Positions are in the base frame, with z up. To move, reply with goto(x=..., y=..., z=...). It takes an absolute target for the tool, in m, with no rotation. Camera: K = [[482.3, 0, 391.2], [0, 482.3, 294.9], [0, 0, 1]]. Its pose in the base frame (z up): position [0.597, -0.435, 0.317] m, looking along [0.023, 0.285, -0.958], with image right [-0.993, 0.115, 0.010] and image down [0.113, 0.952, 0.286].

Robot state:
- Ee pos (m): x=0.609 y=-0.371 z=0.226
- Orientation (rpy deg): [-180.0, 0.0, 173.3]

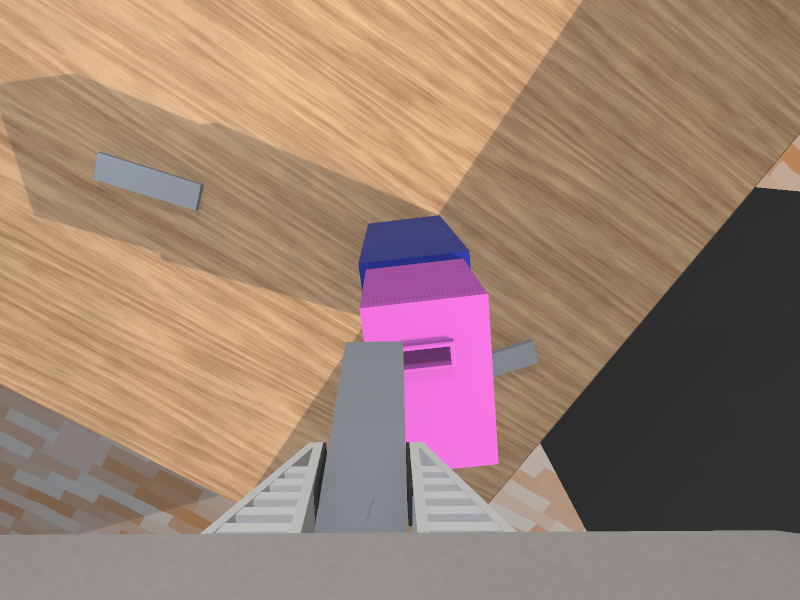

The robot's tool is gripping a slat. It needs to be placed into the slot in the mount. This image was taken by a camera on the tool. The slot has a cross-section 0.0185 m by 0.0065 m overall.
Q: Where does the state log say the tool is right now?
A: x=0.609 y=-0.371 z=0.226
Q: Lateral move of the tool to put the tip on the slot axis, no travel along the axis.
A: goto(x=0.595, y=-0.362, z=0.226)
